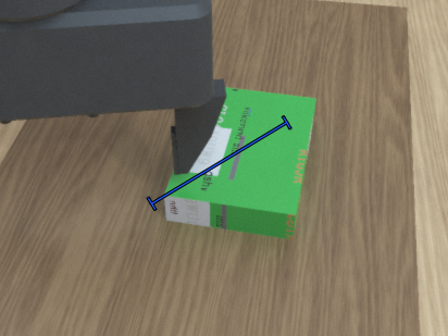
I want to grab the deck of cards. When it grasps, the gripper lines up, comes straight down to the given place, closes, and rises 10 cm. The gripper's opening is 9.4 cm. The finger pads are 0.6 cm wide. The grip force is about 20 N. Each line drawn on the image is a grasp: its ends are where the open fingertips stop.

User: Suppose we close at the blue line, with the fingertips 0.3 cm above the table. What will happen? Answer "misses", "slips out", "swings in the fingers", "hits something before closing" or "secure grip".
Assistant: hits something before closing
